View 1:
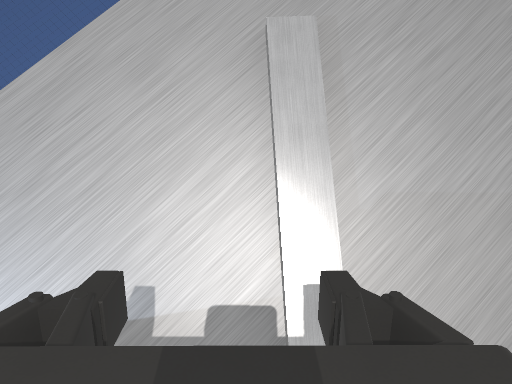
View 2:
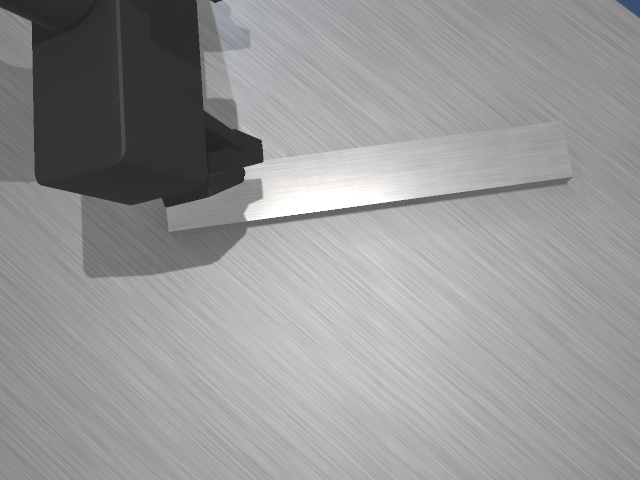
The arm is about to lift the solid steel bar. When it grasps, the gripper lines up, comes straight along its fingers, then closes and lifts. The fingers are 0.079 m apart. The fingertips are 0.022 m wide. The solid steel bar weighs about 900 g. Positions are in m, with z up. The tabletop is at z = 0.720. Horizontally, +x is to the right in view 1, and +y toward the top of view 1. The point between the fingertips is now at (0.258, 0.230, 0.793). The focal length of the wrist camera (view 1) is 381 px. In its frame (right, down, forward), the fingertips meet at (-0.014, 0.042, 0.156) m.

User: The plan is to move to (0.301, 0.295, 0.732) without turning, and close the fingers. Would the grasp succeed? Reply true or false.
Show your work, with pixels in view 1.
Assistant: Open fingertips: (238, 182) and (368, 182)
Their height above the table: 0.012 m
Way in: clear.
The fingers overlap it by 0.009 m from their tips.
Width at the pads: 0.033 m
Once gripped, the pads press on it head-on.
Weight: about 900 g
Center of mass: (303, 183)
The pads can hold that.
Answer: true

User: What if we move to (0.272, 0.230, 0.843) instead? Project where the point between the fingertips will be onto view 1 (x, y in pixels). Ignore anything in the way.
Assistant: (261, 298)

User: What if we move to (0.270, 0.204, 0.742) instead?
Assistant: (251, 344)

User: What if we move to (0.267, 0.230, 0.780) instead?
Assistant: (245, 294)

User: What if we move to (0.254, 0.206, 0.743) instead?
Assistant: (221, 340)
